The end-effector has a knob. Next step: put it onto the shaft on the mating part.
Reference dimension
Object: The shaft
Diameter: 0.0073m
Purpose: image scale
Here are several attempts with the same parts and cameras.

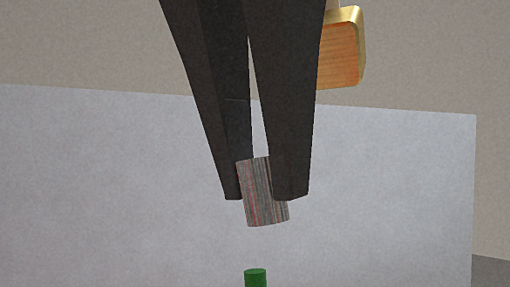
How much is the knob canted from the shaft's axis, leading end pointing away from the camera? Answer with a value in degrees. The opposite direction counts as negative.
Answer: 1
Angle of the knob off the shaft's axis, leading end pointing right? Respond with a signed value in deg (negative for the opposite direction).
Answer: 7

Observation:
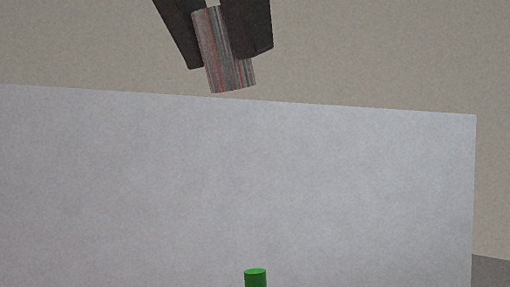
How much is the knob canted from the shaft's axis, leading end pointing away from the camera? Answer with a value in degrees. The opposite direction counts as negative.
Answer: 18
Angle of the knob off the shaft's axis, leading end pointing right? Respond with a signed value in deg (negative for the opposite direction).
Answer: 9

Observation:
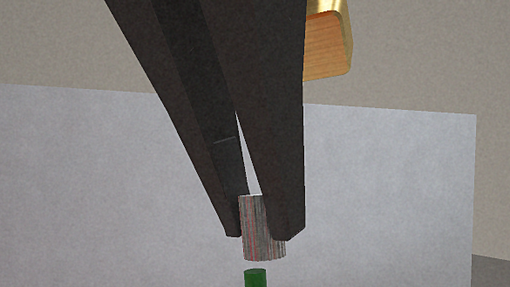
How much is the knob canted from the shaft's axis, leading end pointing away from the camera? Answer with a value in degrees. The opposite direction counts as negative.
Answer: 0
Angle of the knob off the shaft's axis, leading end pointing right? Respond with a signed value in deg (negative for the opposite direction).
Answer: 1

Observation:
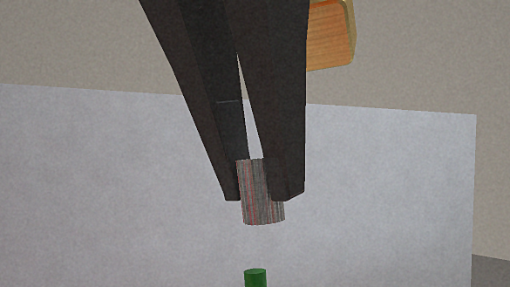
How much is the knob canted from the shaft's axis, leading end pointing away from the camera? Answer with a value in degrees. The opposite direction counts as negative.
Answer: 4
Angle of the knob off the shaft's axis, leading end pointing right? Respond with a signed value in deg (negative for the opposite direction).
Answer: 3

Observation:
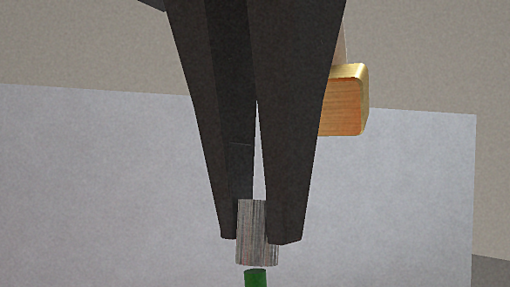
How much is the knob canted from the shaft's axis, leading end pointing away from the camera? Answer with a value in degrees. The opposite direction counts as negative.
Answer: -5
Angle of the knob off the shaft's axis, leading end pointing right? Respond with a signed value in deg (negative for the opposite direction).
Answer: -7

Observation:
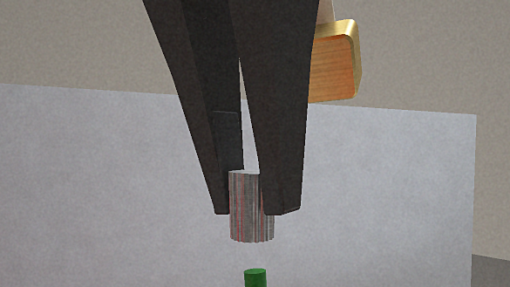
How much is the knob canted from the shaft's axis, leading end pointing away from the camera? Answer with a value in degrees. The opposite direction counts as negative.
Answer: 7
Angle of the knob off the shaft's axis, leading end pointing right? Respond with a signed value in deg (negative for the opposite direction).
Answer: -3

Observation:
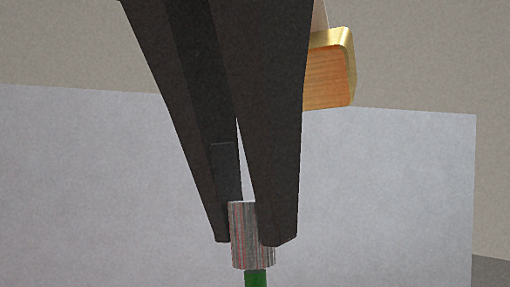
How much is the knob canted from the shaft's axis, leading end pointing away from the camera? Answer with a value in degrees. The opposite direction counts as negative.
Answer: 0
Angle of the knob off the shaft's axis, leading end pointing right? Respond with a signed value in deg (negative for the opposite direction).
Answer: 0

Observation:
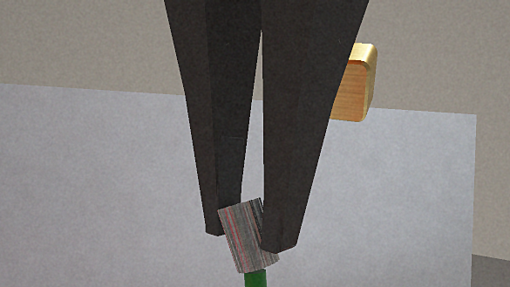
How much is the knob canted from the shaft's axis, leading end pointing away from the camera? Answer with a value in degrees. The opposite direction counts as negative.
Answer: -2
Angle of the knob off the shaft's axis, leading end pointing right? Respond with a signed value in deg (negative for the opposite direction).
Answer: 14
